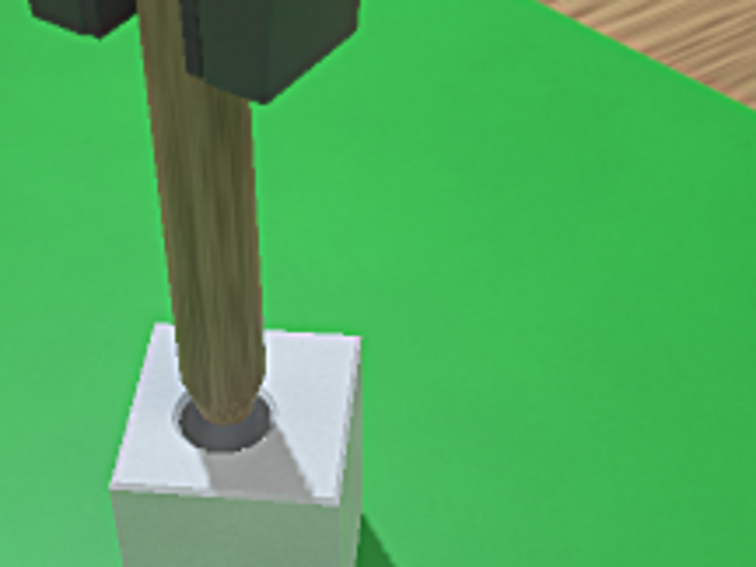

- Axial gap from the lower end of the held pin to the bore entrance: 1.3 mm
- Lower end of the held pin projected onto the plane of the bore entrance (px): x=226, y=413
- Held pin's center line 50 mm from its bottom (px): x=199, y=100
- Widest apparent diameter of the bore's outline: 93 px
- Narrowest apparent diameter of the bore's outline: 66 px
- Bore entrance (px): x=225, y=414
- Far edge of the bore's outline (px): x=221, y=382
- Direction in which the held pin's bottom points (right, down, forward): [0.03, 0.71, 0.71]
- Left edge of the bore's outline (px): x=178, y=419
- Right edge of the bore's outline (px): x=271, y=410

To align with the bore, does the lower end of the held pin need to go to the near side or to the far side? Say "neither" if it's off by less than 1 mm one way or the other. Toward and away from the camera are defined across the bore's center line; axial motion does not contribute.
neither
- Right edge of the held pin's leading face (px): x=252, y=403
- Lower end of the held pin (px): x=226, y=406
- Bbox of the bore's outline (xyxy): [178, 381, 271, 449]
